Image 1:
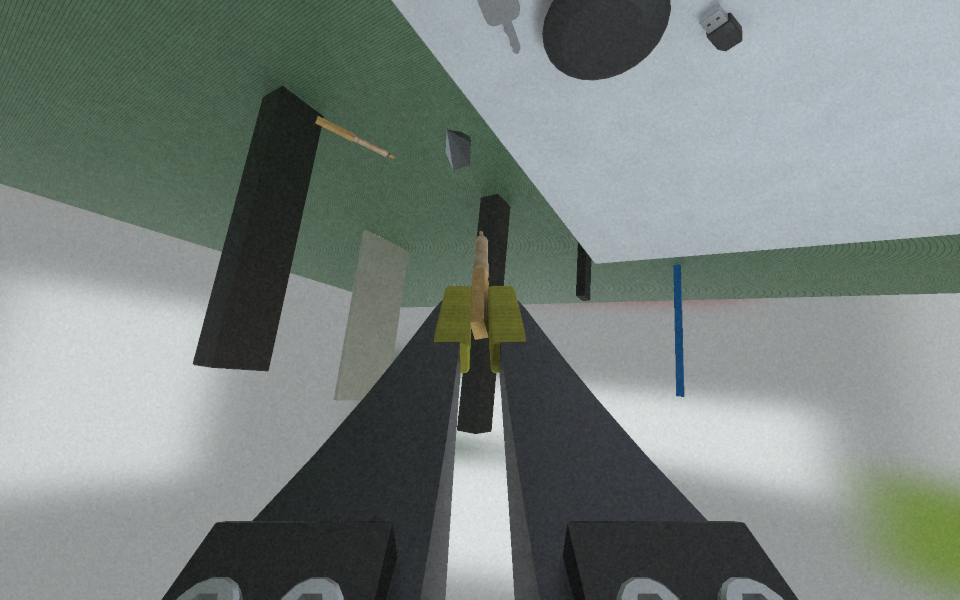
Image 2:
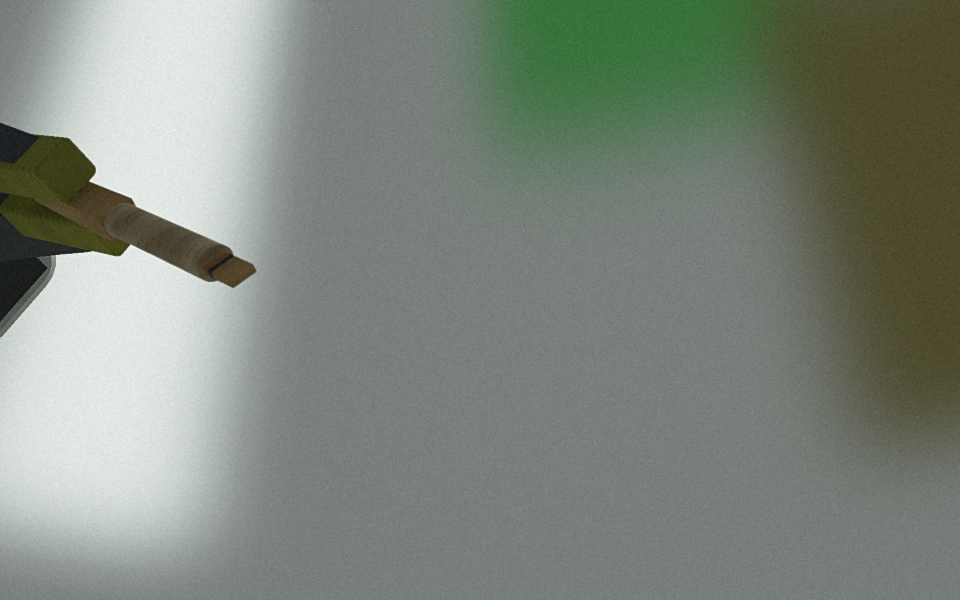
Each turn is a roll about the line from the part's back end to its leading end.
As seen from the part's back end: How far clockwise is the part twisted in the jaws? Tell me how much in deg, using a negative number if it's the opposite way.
-13
